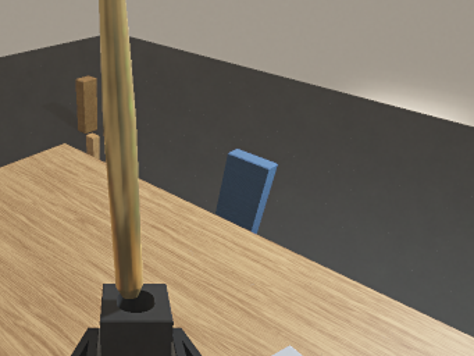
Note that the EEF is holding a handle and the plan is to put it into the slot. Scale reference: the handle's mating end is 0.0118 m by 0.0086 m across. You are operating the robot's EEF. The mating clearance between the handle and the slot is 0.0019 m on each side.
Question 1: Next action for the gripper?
Tilt the handle's tail end 4° right and 3° closer to the camera, pivoting on its leading end. Roll it 2° counterclockwise, as seen from its tail end. Shift the handle 1.8 mm right. Then push it straight in.
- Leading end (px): (130, 294)
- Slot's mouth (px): (135, 300)
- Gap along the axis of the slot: 3.0 mm
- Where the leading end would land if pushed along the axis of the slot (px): (130, 302)
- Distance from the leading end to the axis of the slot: 2.2 mm
